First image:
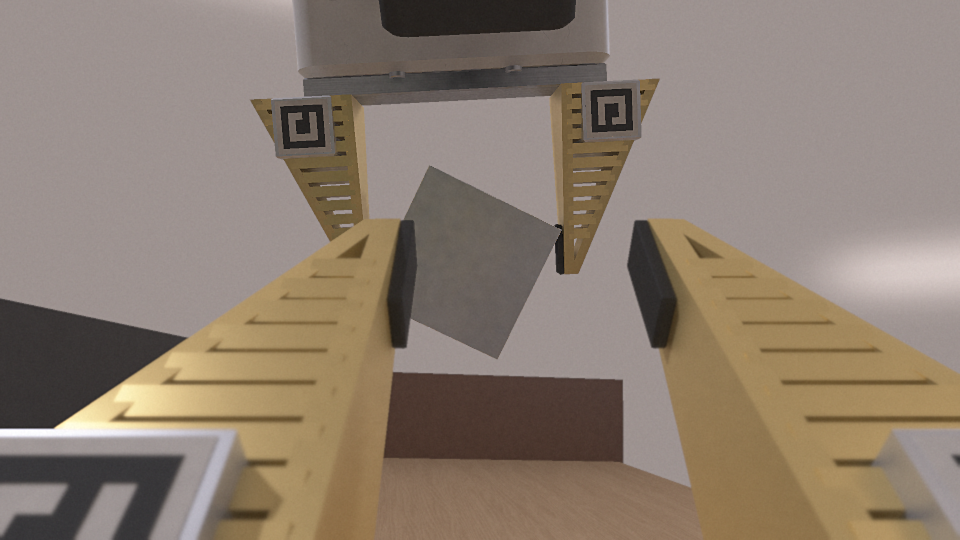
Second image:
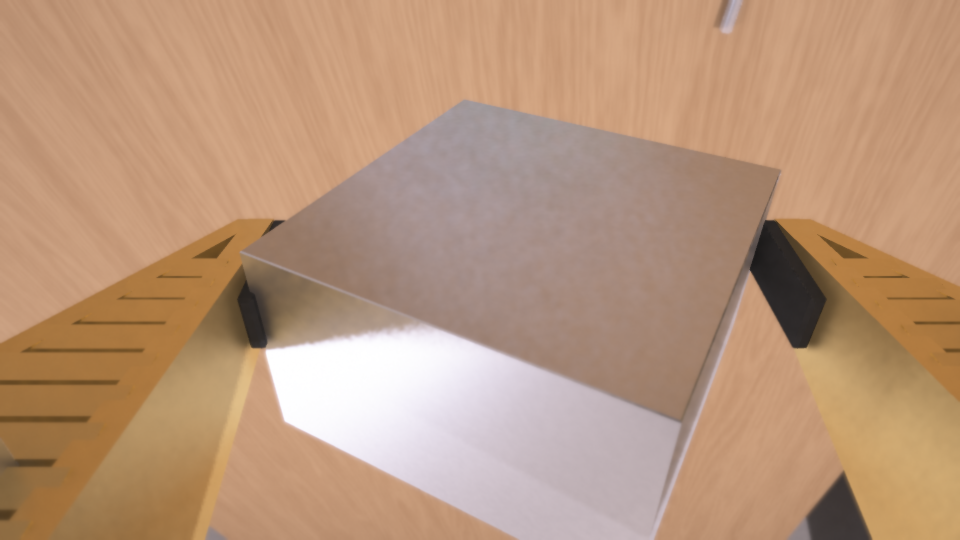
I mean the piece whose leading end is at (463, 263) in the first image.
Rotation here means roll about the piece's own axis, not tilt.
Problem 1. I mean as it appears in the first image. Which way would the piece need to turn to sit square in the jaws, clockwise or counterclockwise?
counterclockwise
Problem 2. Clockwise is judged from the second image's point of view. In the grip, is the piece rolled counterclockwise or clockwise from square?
clockwise
